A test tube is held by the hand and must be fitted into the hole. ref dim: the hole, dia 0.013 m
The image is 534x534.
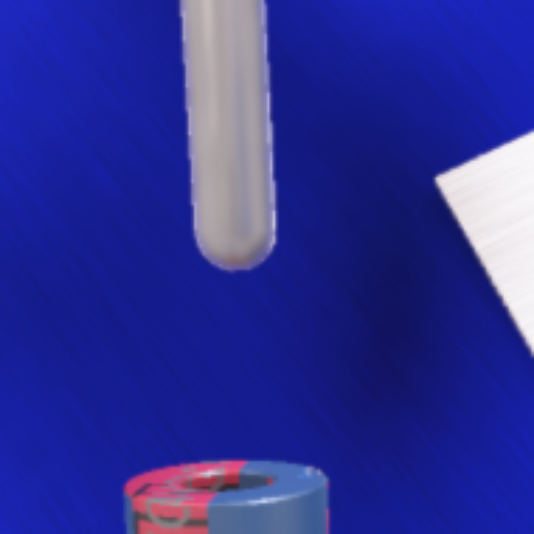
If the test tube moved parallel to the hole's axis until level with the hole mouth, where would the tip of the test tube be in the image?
(245, 483)
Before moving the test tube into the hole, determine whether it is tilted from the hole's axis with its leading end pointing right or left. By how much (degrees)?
right, 1 degree
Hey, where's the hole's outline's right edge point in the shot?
(274, 477)
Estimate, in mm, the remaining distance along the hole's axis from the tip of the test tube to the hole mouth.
29 mm
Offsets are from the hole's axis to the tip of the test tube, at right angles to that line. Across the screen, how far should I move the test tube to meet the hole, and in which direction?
2 mm to the left
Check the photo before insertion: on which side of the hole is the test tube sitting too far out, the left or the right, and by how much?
The right, 2 mm
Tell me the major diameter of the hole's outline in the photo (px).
94 px
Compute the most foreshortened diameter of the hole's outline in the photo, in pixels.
19 px
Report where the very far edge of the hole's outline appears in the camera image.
(227, 470)
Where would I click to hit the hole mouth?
(227, 479)
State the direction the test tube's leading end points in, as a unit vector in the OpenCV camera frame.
[0.02, 0.99, 0.16]
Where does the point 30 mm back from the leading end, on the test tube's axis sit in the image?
(224, 34)
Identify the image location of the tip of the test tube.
(237, 270)
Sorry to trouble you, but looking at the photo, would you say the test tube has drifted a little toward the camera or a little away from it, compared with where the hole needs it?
toward
